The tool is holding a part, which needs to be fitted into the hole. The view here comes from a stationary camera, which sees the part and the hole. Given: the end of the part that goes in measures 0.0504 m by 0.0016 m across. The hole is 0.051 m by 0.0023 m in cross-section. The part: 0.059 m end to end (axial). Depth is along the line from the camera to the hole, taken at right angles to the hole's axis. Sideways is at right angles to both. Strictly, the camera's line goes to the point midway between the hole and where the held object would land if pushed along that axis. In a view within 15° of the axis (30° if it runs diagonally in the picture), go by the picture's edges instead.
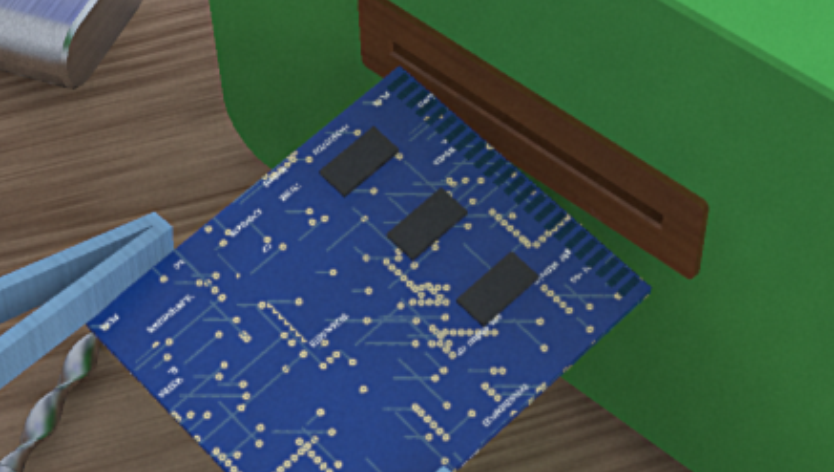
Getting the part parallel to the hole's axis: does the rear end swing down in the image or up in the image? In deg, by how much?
up, 1°

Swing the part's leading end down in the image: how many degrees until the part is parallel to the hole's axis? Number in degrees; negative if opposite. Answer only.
1

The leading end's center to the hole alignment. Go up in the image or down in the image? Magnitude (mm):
up, 5.1 mm

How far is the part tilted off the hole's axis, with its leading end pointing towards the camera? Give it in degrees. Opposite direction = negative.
11

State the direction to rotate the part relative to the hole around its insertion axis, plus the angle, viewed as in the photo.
counterclockwise, 8°

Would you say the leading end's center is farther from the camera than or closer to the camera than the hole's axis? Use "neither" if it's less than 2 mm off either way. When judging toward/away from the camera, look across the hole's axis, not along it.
neither

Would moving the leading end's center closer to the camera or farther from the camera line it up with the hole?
farther

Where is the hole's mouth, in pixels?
(519,130)

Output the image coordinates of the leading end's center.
(521,174)

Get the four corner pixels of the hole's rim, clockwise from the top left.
(390,41), (660,215), (659,226), (390,52)

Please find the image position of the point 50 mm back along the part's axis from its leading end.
(253,407)

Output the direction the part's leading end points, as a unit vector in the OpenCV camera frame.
[0.72, -0.63, 0.29]

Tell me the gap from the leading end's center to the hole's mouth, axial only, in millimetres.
5.2 mm

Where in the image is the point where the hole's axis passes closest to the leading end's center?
(495,149)

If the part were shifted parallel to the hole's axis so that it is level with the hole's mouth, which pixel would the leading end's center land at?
(545,155)
